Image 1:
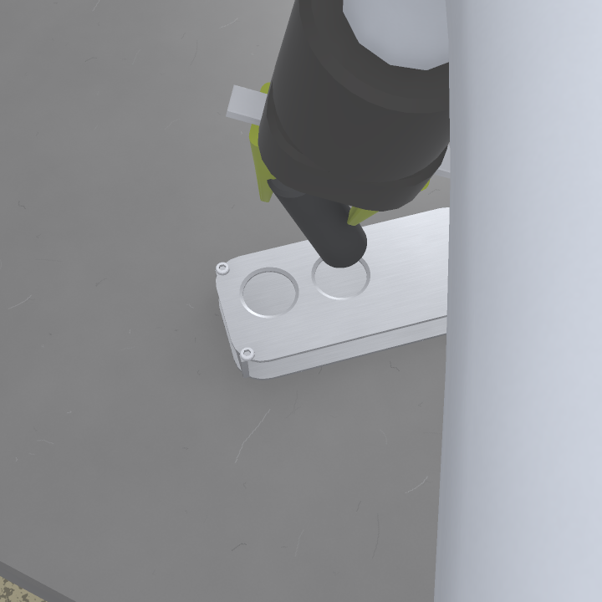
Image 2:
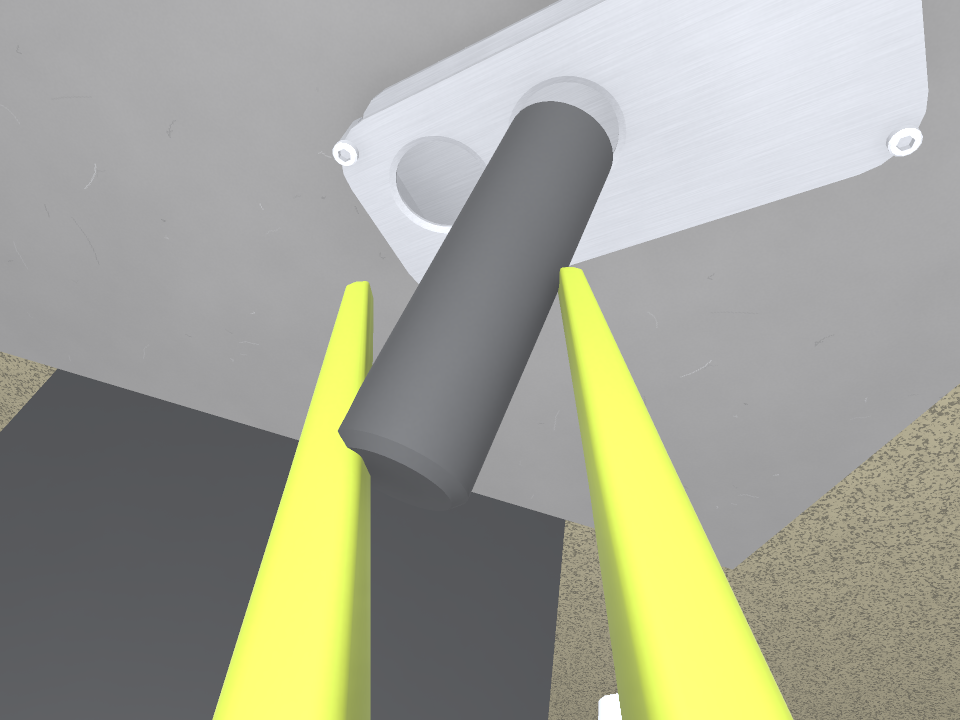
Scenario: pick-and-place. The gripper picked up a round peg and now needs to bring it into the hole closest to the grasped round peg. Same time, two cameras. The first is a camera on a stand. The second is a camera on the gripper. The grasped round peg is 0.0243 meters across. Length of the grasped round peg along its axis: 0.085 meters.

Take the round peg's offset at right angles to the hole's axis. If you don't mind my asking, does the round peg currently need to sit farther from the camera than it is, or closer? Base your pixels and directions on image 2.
farther

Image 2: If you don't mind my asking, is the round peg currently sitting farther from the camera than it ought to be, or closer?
closer

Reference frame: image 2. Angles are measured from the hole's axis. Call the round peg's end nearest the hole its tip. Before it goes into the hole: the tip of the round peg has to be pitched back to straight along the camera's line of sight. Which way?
Away from the lens

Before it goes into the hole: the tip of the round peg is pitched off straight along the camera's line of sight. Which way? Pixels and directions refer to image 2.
Toward the lens

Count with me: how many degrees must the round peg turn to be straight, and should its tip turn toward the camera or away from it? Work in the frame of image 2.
15.2 degrees, away from the camera.

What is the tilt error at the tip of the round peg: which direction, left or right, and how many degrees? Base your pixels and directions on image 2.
Right, 11.9°

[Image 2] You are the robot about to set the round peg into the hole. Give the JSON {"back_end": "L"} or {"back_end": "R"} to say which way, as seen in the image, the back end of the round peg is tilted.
{"back_end": "L"}
